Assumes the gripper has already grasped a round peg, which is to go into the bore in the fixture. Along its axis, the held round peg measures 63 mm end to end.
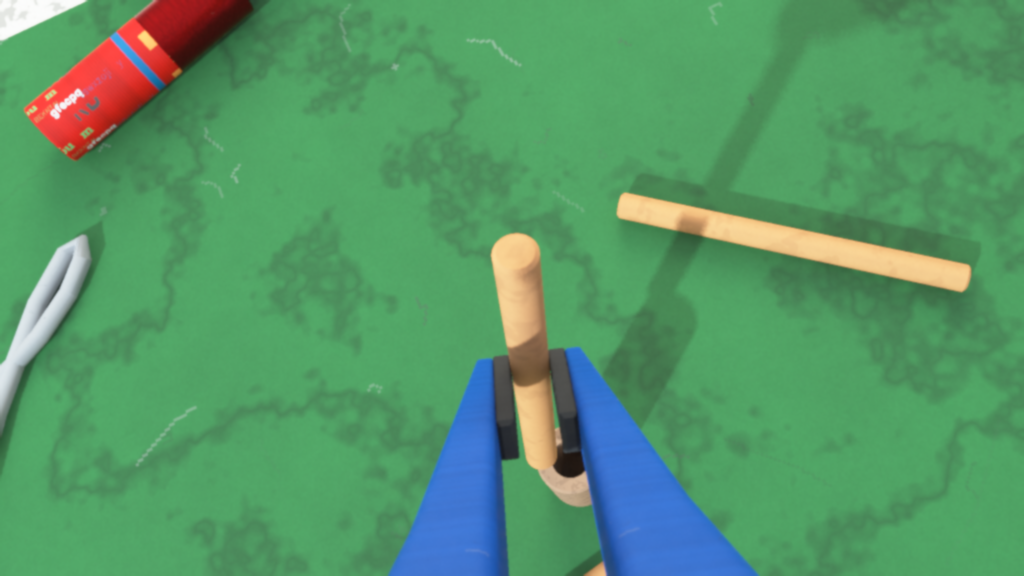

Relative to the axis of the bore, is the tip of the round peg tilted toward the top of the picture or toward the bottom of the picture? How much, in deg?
Down, 10°

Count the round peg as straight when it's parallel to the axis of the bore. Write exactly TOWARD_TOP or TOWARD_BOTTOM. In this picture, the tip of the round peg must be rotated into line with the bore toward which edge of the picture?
TOWARD_TOP

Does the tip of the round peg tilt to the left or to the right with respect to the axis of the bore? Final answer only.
Left

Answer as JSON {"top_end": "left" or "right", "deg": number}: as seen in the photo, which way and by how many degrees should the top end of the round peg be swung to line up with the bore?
{"top_end": "left", "deg": 4}

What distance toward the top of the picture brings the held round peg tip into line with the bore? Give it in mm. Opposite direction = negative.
0
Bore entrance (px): (570, 459)
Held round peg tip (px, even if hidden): (541, 455)
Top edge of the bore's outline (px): (569, 440)
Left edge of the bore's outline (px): (551, 459)
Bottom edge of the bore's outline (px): (570, 478)
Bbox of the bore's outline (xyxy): [551, 440, 589, 478]
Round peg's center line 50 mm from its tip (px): (523, 312)
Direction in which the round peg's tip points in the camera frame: [0.07, 0.47, 0.88]
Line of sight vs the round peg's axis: 19°

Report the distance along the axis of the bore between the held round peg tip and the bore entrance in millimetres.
Unclear from nearly end-on: about 0 to 8 mm. A side view would help.
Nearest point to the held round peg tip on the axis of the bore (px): (568, 456)
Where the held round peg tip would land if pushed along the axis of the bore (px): (543, 458)
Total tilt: 11°
